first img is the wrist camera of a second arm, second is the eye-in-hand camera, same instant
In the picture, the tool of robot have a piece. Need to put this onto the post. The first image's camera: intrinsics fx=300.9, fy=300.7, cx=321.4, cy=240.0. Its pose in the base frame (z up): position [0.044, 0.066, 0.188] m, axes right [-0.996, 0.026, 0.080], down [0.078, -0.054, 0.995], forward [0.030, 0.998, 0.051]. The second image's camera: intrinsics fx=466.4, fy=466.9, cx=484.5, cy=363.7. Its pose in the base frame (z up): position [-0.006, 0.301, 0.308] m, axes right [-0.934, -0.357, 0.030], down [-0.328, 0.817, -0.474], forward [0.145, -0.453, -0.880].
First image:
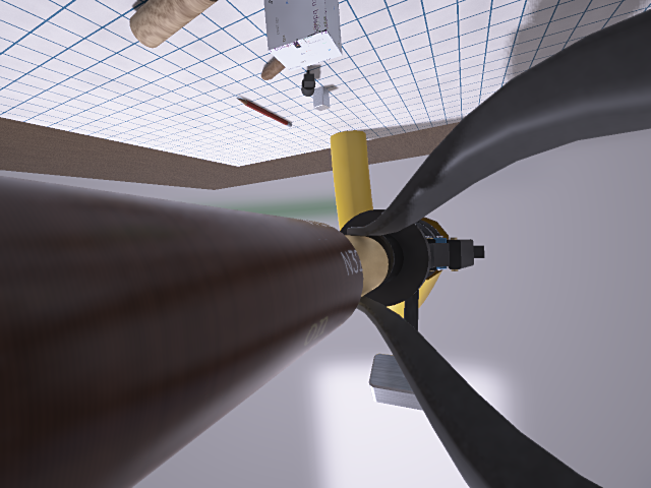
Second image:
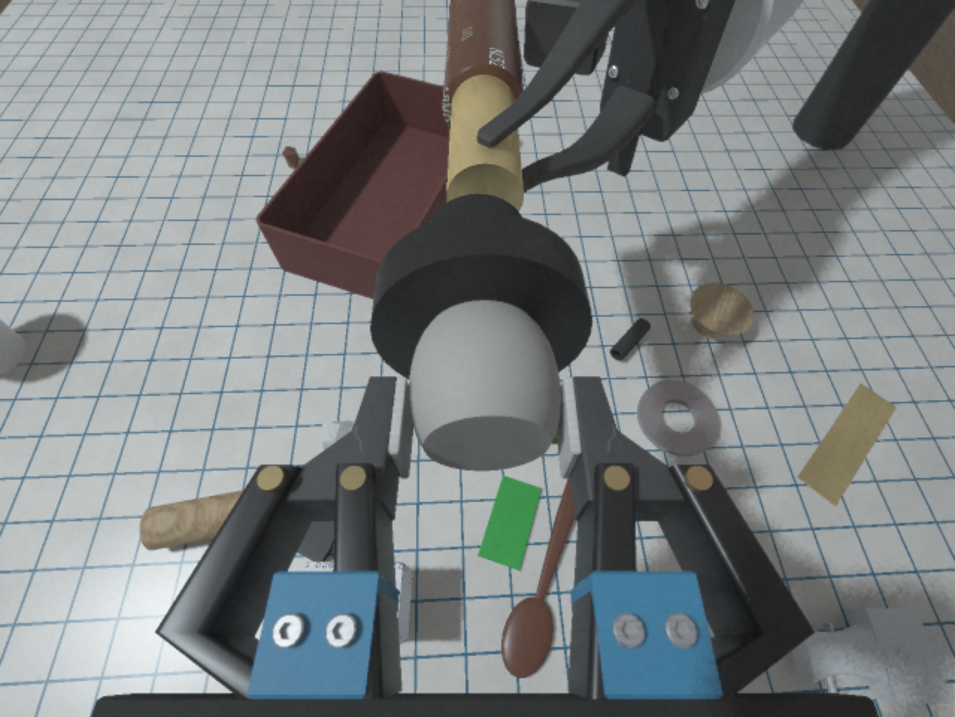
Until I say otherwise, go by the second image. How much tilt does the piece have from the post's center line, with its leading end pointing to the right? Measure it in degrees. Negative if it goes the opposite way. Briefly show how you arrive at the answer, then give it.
Leading end at (477, 235)
50 mm back along its center line: (484, 378)
If it were straight, that would be at (477, 382)
The difference has a component of 7.2 px to the right
At about 4.28 px/mm, that's 7.2 / 4.28 = 1.7 mm
Its tail end leans asin(1.7 / 50) = 2° that way, so its leading end points to the left
=> -2
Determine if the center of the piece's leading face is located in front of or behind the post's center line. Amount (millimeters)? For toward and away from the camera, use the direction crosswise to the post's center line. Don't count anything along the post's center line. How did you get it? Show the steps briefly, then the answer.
The second image: leading end at (477, 235), post at (485, 198)
The first image: leading end at (363, 258), post at (360, 263)
Let g be the gap along the axis, d the offset away from the second image's camera, and s the offset to the right in the second image
s ≈ -2.5 mm
In the second image it looks 10.3 mm out along the axis: 0.61 g + 0.79 d + 0.01 s = 10.3
In the first image it looks -1.9 mm across the axis (down is positive): -0.97 d + 0.24 s = -1.9
Solving: g = 15.2 mm, d = 1.3 mm
=> 1.3 mm behind
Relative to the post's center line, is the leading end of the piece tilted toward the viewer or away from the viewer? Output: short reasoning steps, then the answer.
If it were straight, the piece would be seen about 42° from end-on
It's seen about 40° from end-on
Its tail end leans 42 - 40 = 2° toward the viewer, so its leading end points away from the viewer
=> away
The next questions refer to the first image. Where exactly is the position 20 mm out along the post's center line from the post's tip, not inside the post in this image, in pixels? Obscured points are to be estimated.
(371, 260)
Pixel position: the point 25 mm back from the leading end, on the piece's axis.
(377, 257)
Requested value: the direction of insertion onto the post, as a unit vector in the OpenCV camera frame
[-0.39, 0.00, -0.92]
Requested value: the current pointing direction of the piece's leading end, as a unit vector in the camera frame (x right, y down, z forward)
[-0.42, -0.03, -0.91]
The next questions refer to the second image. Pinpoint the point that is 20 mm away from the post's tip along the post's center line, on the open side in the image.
(485, 244)
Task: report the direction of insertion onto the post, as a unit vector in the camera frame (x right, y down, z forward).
[-0.01, -0.84, 0.54]
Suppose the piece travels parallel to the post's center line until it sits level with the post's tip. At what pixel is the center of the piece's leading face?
(477, 202)
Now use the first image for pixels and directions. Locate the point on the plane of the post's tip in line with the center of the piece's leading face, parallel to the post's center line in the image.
(354, 260)
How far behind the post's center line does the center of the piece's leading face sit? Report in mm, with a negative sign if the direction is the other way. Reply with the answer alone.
2.1
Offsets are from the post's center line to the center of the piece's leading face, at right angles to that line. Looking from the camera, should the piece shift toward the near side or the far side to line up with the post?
Near side
